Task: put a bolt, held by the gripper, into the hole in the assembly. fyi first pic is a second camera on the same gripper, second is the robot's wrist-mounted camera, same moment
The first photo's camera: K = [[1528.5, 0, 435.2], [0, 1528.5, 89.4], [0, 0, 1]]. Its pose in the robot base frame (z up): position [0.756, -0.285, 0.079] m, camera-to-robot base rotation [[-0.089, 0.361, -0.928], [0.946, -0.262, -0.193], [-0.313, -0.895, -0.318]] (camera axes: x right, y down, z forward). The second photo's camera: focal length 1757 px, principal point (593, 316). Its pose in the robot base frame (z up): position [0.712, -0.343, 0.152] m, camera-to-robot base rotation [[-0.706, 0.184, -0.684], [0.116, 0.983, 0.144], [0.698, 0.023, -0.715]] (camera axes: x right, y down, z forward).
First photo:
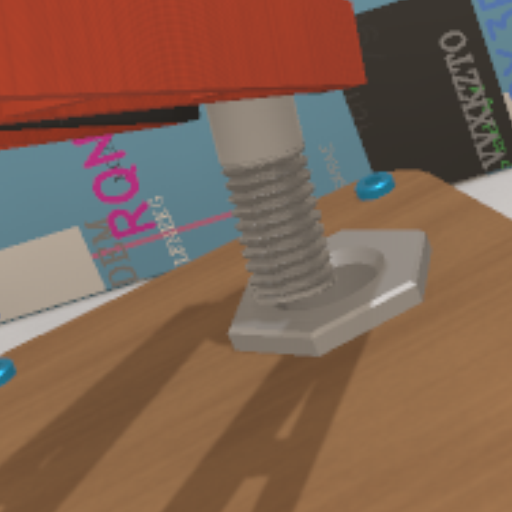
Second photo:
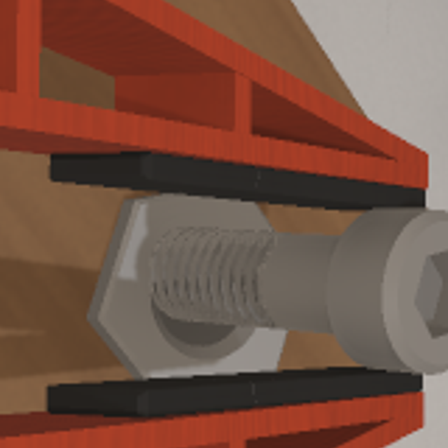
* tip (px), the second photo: (181, 273)
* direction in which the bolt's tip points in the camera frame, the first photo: [0.21, 0.96, 0.15]
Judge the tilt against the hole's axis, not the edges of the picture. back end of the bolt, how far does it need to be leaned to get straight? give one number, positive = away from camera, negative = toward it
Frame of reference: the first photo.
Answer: -9°
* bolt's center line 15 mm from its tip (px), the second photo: (313, 283)
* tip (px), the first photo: (295, 290)
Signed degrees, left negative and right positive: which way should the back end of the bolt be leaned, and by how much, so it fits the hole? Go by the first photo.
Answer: -8°
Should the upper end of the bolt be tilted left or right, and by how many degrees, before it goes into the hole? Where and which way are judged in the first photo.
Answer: Left, 8 degrees
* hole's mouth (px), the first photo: (327, 277)
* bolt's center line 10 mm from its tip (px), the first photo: (269, 185)
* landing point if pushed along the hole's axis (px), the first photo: (298, 298)
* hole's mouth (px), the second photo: (208, 294)
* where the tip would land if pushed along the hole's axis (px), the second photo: (176, 273)
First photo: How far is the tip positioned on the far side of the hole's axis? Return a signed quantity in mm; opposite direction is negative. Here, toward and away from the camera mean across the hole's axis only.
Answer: -1.9
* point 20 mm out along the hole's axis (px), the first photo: (251, 83)
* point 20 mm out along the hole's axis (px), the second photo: (349, 298)
